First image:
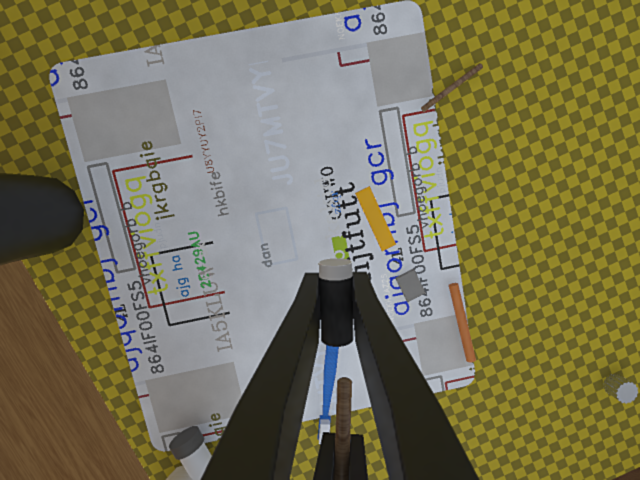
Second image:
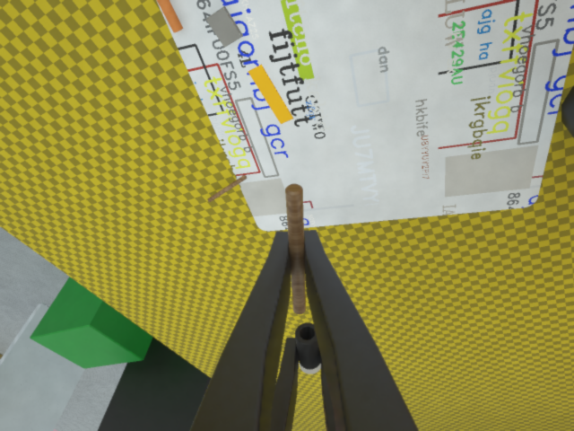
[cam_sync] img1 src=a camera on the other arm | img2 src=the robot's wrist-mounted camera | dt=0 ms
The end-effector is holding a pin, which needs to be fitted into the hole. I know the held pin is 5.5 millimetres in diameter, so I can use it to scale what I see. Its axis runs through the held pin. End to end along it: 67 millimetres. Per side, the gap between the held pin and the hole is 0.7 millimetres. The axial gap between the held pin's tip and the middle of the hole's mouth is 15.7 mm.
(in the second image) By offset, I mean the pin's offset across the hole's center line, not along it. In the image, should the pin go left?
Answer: No
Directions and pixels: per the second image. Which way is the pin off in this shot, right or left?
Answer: It's off to the left.
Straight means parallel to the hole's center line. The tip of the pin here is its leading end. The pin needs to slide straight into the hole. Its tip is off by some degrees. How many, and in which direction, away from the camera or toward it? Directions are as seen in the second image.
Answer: 2 degrees, away from the camera.
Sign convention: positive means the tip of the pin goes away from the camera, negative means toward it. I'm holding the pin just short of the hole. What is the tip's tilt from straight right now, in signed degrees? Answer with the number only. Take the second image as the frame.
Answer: 2
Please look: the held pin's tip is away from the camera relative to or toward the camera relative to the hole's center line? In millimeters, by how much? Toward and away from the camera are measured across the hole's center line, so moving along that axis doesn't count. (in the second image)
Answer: away, 2 mm
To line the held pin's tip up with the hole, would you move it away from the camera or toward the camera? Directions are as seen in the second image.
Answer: toward
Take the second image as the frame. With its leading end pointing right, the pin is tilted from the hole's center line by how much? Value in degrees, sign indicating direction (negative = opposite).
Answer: -3
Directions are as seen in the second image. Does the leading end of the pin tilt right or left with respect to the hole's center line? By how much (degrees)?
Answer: left, 3 deg
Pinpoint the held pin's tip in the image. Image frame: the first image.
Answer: (344, 379)
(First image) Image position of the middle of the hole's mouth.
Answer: (337, 340)
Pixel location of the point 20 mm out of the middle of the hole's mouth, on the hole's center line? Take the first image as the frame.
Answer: (338, 393)
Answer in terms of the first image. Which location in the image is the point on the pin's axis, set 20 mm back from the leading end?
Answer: (343, 430)
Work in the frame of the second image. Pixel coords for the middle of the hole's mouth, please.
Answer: (307, 332)
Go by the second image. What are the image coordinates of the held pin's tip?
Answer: (299, 309)
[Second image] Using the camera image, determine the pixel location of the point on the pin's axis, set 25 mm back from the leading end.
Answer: (297, 273)
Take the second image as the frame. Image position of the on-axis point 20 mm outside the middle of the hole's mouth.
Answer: (304, 307)
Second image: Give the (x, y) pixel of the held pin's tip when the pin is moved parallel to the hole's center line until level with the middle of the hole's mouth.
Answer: (302, 329)
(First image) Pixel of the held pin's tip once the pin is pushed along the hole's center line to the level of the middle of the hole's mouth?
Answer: (343, 338)
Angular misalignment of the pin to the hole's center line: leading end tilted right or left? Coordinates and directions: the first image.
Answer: right
